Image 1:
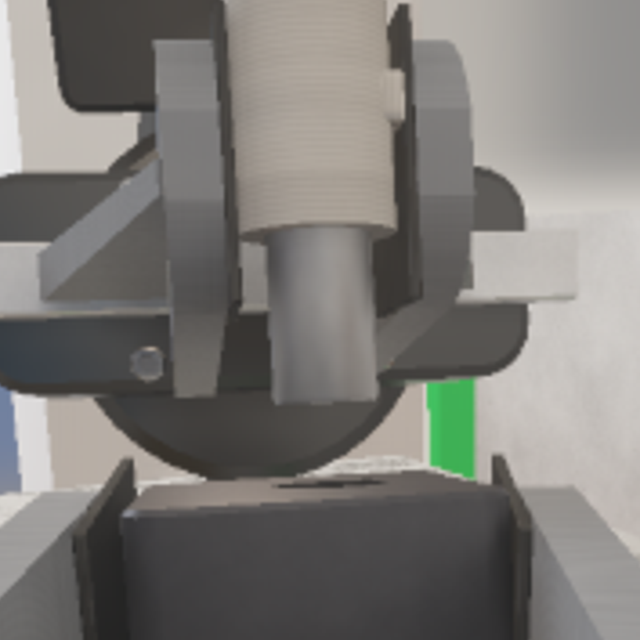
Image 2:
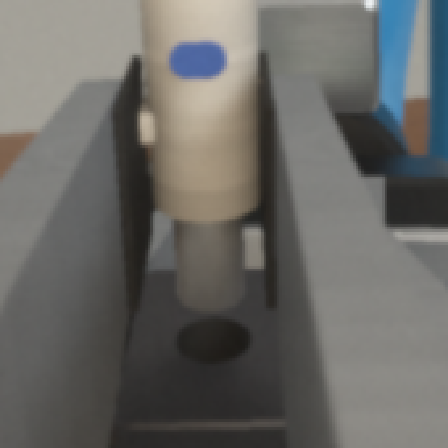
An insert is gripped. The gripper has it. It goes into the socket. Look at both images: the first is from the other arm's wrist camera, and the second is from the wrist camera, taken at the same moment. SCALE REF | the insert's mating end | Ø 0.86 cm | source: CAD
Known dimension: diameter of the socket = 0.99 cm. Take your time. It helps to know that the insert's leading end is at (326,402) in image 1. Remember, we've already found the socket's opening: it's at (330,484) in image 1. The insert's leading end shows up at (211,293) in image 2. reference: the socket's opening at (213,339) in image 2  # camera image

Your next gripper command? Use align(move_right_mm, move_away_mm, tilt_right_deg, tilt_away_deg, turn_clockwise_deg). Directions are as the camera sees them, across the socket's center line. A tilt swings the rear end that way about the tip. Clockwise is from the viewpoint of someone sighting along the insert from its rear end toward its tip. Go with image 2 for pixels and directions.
align(0.0, 0.0, 0, 0, 0)
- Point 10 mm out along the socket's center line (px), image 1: (324,364)
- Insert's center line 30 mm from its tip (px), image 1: (306,24)
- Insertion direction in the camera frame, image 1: [0.05, 0.99, 0.13]
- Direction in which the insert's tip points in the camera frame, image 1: [0.05, 0.99, 0.13]
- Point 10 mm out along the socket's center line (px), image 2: (210,272)
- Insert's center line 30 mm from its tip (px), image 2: (201,66)
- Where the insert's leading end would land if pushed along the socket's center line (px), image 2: (213,339)
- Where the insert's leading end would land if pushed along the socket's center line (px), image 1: (330,484)
